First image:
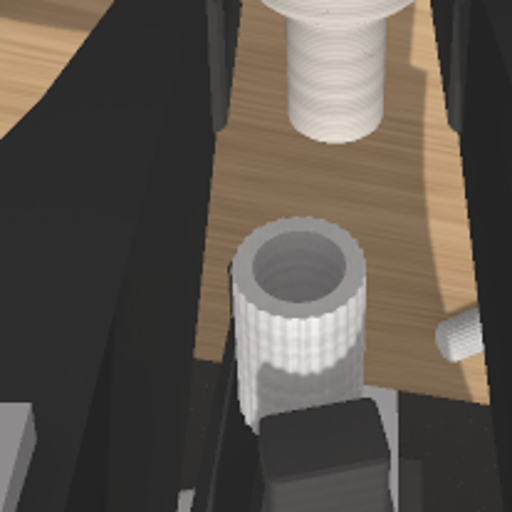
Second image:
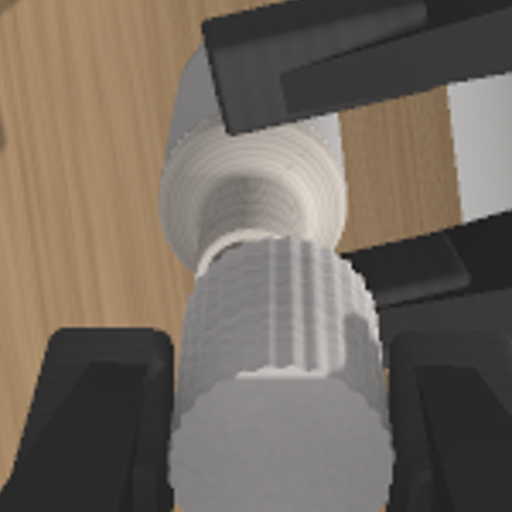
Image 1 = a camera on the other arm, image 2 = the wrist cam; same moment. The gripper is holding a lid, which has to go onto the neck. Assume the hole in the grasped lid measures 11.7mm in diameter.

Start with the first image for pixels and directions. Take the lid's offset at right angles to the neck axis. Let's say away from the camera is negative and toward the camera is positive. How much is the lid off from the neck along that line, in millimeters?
+3.8 mm
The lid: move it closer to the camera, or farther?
Farther
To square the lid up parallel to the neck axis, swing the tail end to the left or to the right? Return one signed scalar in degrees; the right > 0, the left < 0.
0.0
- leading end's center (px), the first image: (299, 265)
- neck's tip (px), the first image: (335, 111)
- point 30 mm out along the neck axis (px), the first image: (334, 286)
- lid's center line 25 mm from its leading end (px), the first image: (301, 393)
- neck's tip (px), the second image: (250, 282)
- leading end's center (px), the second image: (280, 326)
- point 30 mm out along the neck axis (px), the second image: (245, 421)
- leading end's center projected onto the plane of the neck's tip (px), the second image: (279, 235)
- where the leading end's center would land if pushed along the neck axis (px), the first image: (297, 134)
